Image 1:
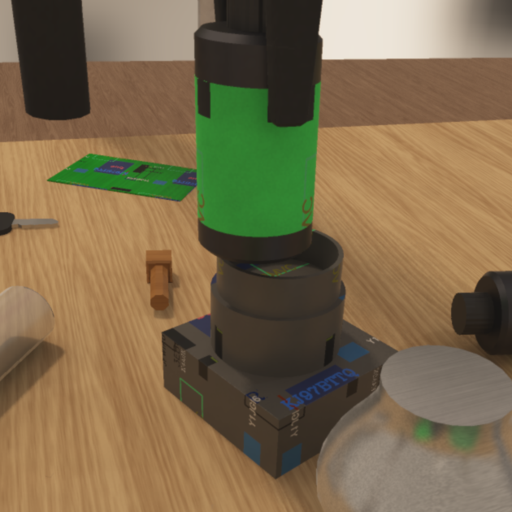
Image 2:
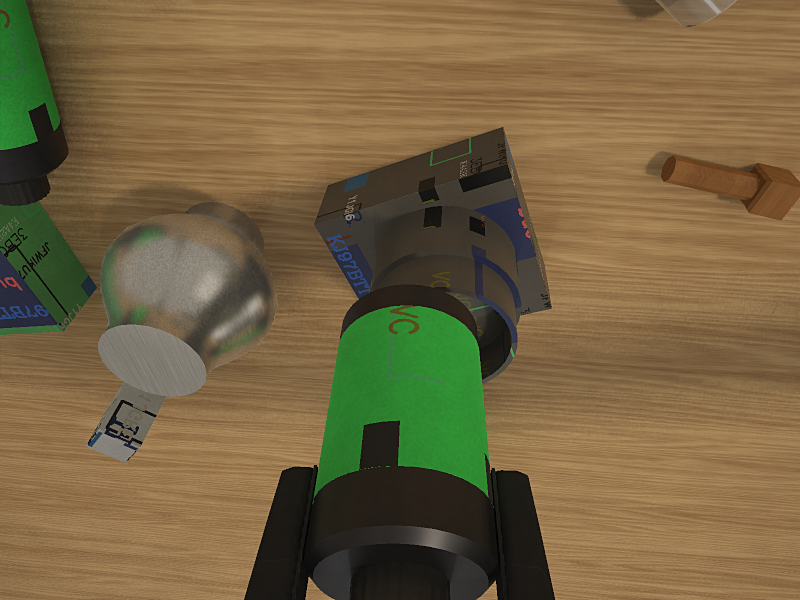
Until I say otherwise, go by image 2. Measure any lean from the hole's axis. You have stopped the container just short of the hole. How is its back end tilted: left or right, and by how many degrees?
Right, 3°
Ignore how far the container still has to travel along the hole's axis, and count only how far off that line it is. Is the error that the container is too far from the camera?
No
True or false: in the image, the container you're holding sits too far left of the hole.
True
